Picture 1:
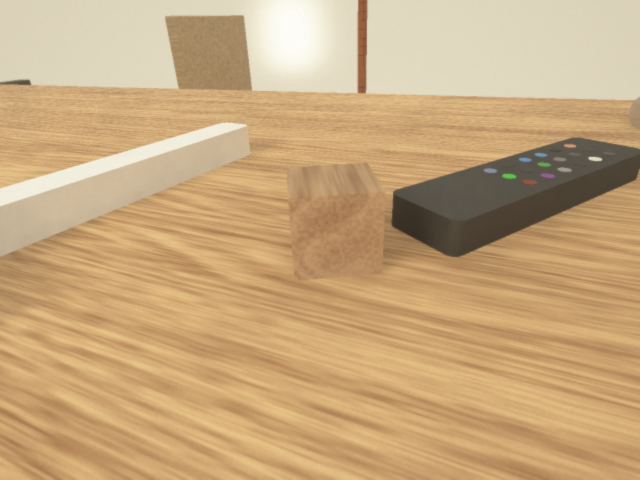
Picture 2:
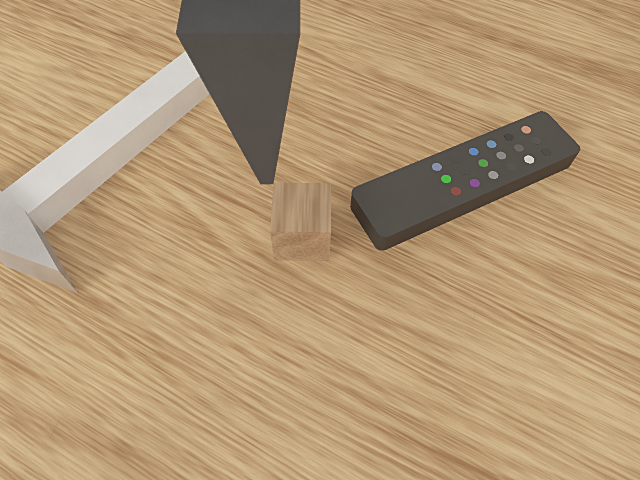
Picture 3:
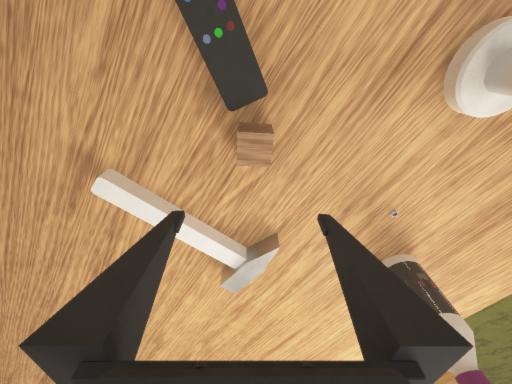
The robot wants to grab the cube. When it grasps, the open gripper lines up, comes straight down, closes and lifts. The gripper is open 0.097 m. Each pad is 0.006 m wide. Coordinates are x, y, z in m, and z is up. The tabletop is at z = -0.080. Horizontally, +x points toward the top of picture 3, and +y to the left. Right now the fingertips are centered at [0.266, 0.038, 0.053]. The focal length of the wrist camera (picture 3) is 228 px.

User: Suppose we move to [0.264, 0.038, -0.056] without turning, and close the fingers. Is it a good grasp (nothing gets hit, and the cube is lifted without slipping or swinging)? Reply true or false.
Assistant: true

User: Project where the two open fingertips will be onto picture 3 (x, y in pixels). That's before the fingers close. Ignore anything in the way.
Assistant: [209, 156] and [294, 159]

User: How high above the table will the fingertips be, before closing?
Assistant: 0.024 m

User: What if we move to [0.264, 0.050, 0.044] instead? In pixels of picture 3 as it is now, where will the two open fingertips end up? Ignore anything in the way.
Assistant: [172, 208] and [299, 211]

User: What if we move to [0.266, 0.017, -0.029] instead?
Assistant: [225, 165] and [318, 168]
